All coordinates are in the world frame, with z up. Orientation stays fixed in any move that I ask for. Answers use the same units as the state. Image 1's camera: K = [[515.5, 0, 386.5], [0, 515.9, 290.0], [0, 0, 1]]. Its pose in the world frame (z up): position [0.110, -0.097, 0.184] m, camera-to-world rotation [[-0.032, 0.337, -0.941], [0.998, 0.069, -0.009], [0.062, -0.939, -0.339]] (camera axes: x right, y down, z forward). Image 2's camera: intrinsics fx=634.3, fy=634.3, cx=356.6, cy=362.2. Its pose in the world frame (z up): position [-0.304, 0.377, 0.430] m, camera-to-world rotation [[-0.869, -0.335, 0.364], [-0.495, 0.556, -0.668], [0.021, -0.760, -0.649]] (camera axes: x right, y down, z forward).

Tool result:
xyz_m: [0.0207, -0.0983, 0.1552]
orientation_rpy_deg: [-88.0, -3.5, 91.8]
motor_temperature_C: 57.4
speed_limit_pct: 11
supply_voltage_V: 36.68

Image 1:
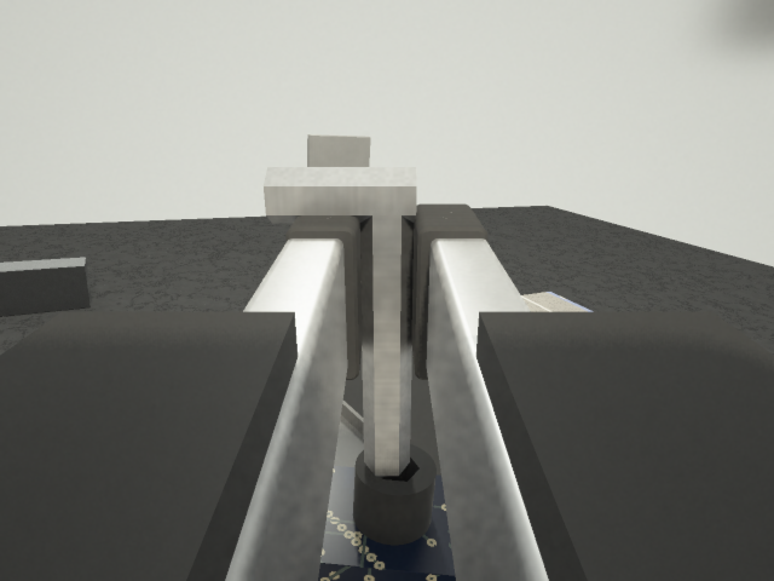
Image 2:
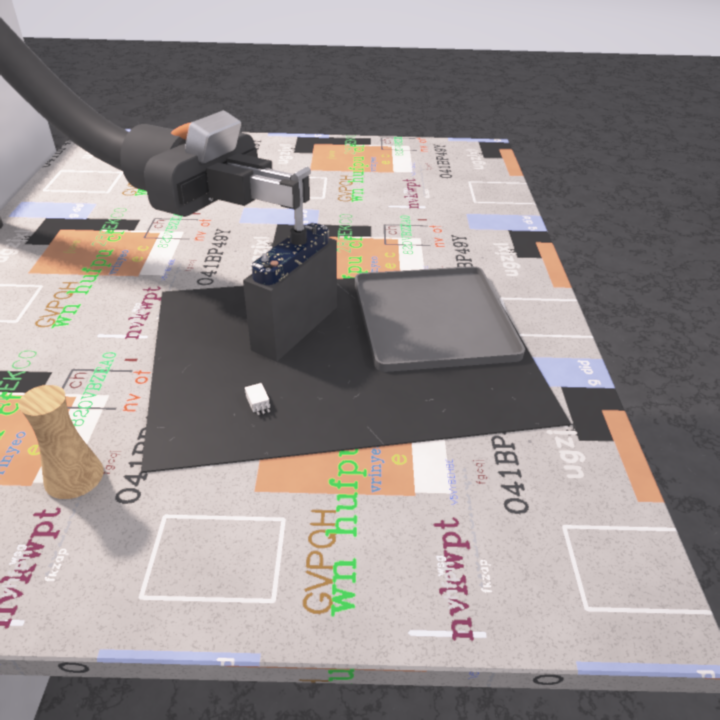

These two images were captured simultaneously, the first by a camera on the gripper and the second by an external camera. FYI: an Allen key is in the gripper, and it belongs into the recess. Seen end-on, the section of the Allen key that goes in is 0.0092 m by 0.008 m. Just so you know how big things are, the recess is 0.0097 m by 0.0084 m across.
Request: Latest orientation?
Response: [-88.0, -3.5, 91.8]
